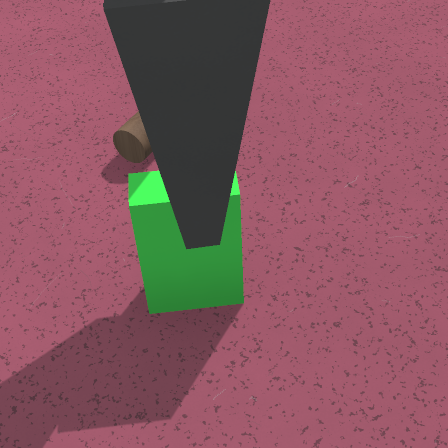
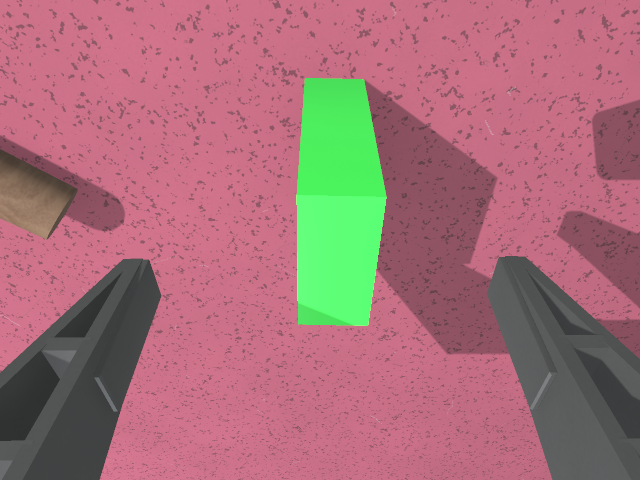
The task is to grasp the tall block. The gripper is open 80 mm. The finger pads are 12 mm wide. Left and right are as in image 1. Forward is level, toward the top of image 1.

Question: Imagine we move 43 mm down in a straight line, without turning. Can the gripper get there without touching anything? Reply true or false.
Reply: true
